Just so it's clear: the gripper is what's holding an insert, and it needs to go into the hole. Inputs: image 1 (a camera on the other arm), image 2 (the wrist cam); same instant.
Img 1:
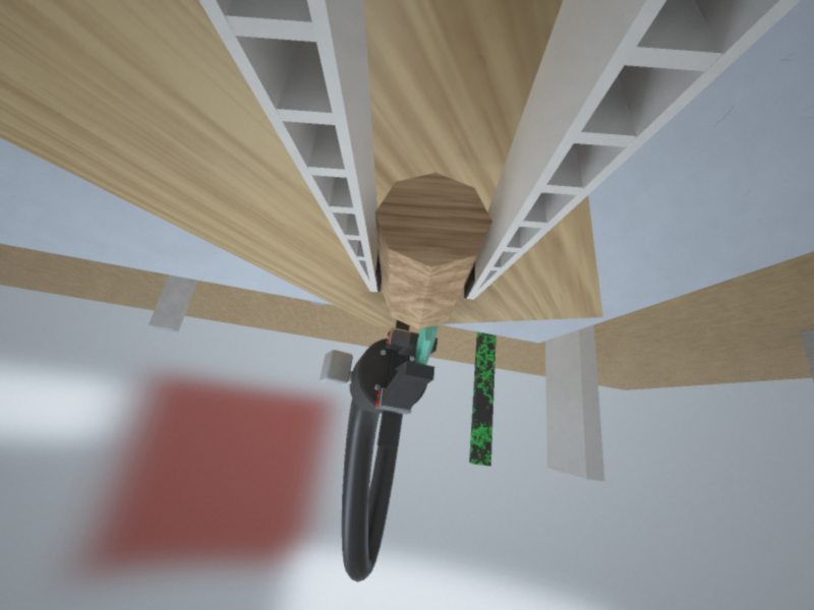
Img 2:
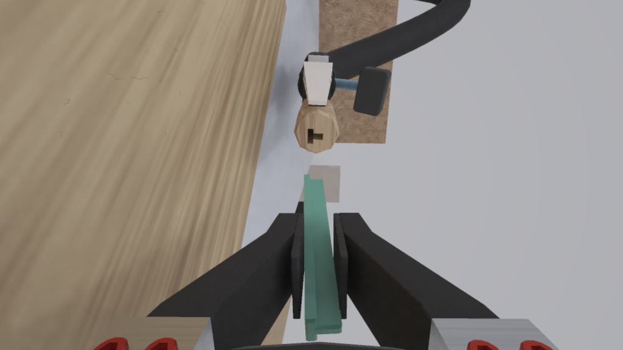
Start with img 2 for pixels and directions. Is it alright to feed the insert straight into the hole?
Not yet. Tilt the insert's tail end 3° left, pivoting on its tip. Twist it 4° clockwise, as seen from its tail end. Move the insert 6 mm closer to the camera. Then push it straight in.
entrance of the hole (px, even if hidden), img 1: (426, 292)
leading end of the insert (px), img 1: (428, 332)
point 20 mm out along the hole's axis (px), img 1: (423, 309)
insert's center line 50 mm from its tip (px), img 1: (422, 356)
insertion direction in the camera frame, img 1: [0.03, -0.39, -0.92]
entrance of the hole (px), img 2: (315, 136)
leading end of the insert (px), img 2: (313, 181)
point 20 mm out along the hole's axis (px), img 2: (314, 146)
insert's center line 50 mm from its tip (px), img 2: (317, 244)
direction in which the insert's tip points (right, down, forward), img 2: [-0.03, -0.49, 0.87]
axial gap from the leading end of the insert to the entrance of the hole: 57 mm
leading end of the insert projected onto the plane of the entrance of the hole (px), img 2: (314, 144)
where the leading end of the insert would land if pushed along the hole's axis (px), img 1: (440, 293)
